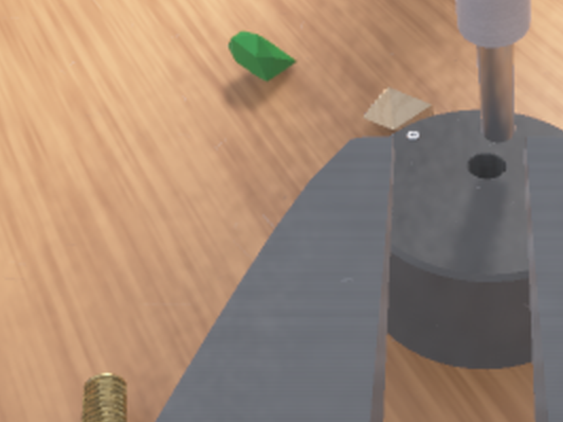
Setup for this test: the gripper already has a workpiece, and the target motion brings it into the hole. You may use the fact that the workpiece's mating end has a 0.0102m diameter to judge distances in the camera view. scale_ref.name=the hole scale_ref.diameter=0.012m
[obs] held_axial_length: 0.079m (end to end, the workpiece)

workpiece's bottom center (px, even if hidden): [498, 131]
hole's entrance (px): [486, 165]
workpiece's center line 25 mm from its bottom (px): [496, 74]
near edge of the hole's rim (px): [486, 178]
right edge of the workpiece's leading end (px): [512, 131]
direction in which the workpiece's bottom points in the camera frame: [0.06, 0.60, 0.80]
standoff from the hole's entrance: 12.7 mm
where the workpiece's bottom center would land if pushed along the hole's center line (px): [496, 163]
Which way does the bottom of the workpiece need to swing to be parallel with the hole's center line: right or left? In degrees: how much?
4° left
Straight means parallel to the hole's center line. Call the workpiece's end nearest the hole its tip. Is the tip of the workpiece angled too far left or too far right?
Too far right
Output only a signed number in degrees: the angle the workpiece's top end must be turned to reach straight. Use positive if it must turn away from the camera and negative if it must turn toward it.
12
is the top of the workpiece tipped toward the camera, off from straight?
yes
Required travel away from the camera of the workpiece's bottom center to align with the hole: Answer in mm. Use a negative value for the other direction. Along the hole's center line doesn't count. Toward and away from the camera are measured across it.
-1.5
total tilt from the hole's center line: 12°
